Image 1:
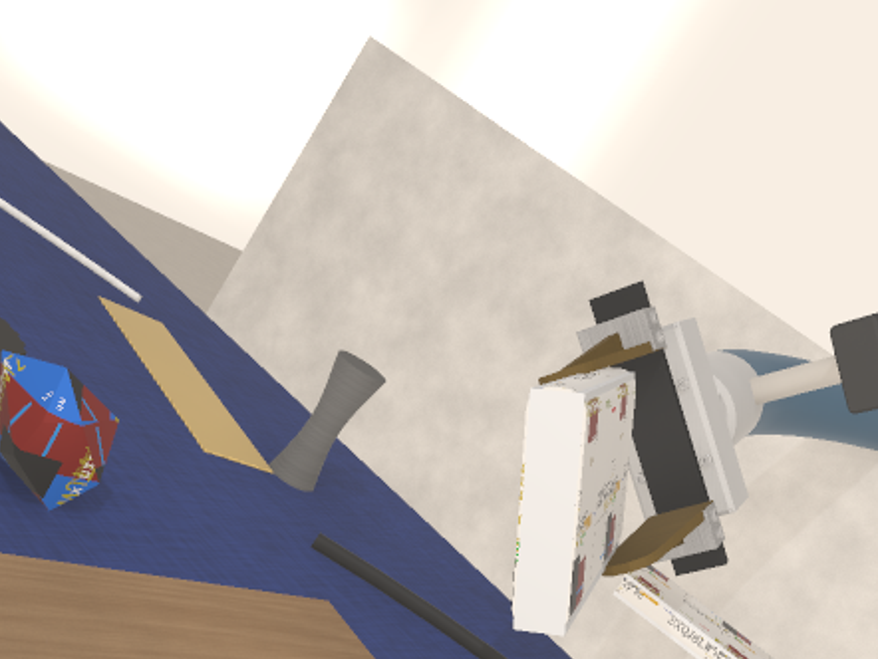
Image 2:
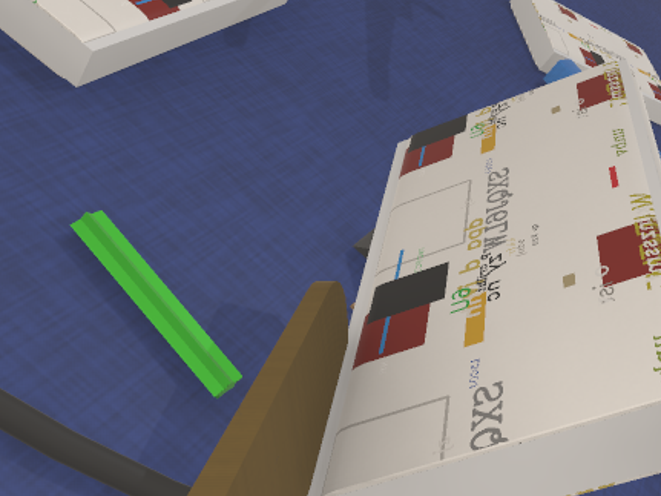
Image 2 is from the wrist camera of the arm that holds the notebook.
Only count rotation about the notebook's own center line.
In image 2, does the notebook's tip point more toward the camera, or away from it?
away
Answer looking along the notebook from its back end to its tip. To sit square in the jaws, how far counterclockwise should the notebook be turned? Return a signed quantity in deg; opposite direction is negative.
-23
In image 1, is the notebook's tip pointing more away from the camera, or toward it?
toward
